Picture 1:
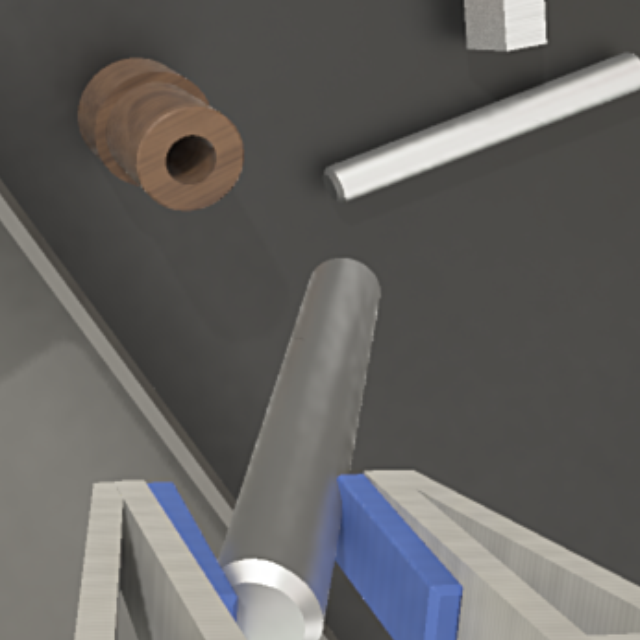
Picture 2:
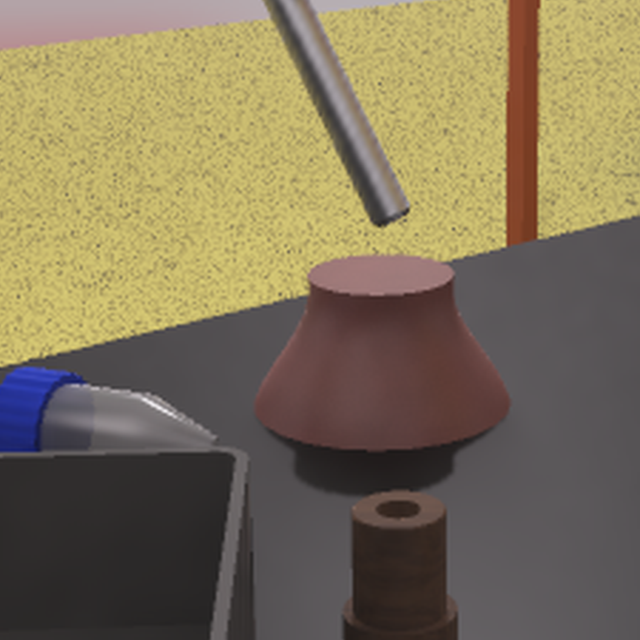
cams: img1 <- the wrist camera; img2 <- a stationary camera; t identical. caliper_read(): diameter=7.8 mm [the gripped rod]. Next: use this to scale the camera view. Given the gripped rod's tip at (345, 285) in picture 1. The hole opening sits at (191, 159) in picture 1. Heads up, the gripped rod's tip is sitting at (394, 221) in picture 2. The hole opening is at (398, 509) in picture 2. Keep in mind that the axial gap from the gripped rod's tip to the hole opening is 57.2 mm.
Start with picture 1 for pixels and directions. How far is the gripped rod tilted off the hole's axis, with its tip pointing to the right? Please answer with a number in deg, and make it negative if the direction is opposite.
29.6
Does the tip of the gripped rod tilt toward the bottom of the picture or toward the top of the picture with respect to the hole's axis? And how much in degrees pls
Up, 2.0 deg
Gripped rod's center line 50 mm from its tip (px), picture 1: (289, 508)
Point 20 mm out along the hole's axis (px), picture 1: (233, 194)
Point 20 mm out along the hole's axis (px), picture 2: (397, 412)
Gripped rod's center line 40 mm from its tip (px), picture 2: (297, 23)
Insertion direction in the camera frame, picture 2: [0.00, 0.95, 0.31]
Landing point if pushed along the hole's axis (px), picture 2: (398, 509)
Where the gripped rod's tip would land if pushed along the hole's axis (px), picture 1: (190, 160)
